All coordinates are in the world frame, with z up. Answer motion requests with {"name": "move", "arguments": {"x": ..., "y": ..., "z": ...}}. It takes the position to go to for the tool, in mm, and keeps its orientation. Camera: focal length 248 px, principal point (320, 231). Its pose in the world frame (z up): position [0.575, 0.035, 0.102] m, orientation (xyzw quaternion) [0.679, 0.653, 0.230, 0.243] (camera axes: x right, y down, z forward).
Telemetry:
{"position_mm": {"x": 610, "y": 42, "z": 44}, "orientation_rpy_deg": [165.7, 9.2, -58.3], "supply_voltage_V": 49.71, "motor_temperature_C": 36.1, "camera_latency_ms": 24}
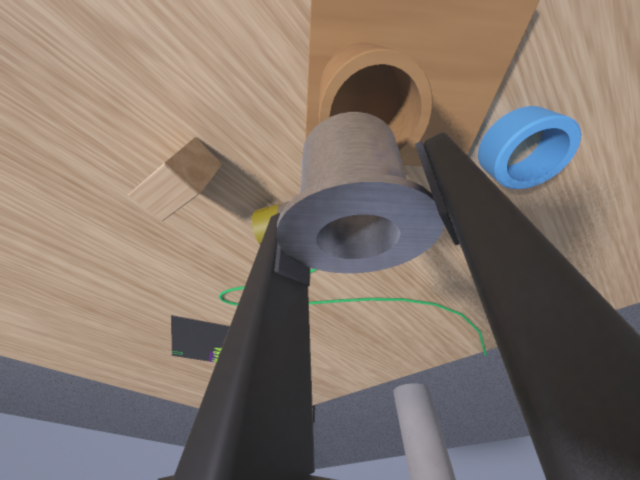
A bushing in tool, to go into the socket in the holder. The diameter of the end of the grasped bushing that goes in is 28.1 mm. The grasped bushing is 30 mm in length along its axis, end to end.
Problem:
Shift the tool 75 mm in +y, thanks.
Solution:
{"name": "move", "arguments": {"x": 610, "y": 117, "z": 44}}
